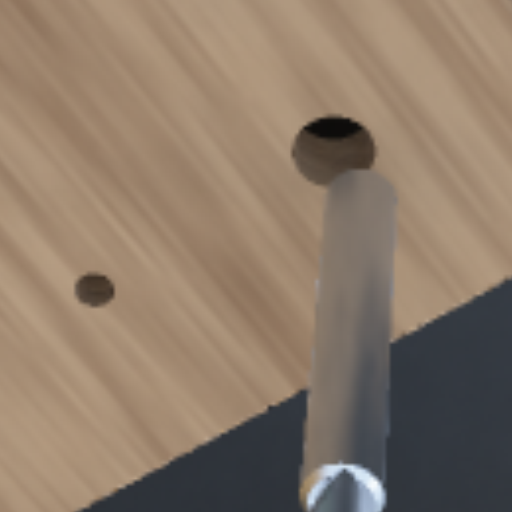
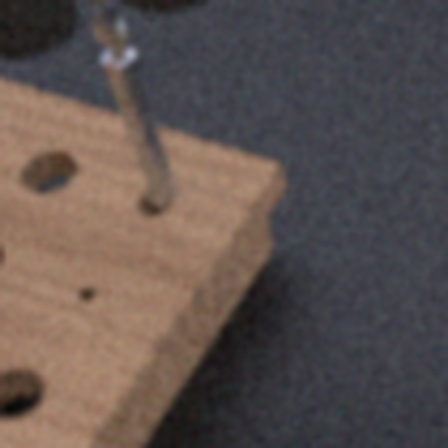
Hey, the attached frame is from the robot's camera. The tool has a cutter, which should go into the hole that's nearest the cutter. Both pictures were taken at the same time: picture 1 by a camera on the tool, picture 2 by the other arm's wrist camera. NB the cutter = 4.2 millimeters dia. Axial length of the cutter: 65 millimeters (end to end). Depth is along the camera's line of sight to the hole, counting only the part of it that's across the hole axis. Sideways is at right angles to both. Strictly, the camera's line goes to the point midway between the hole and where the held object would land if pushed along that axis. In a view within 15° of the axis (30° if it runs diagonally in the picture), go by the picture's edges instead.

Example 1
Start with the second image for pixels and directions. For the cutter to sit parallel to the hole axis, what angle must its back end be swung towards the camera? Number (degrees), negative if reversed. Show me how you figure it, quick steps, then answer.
If it were straight, the cutter would be seen about 43° from end-on
It's seen about 43° from end-on
Its back end leans 43 - 43 = 0°
Answer: 0

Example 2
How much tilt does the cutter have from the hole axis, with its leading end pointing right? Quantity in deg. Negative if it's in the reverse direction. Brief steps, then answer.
Leading end at (165, 196)
30 mm back along its center line: (115, 47)
If it were straight, that would be at (125, 43)
The difference has a component of 10.2 px left
At about 7.84 px/mm, that's 10.2 / 7.84 = 1.3 mm
Its back end leans asin(1.3 / 30) = 2° that way, so its leading end points right
Answer: 2

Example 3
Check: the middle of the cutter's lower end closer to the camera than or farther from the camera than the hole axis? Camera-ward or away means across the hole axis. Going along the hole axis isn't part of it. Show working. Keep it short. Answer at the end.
The second image: leading end at (165, 196), hole at (153, 204)
The first image: leading end at (361, 195), hole at (333, 152)
Let g be the gap along the axis, d the offset away from the second image's camera, and s the offset to the right in the second image
s ≈ 1.9 mm
In the second image it looks 0.6 mm out along the axis: 0.68 g + 0.73 d = 0.6
In the first image it looks 2.5 mm out along the axis: 0.51 g - 0.83 d + 0.22 s = 2.5
Solving: g = 2.2 mm, d = -1.2 mm
Answer: closer
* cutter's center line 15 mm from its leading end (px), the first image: (351, 341)
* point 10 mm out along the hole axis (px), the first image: (334, 243)
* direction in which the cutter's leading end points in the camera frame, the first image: [0.14, -0.52, 0.84]
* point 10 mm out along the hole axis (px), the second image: (140, 156)
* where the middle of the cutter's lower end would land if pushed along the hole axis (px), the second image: (168, 206)
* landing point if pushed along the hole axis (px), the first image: (360, 176)
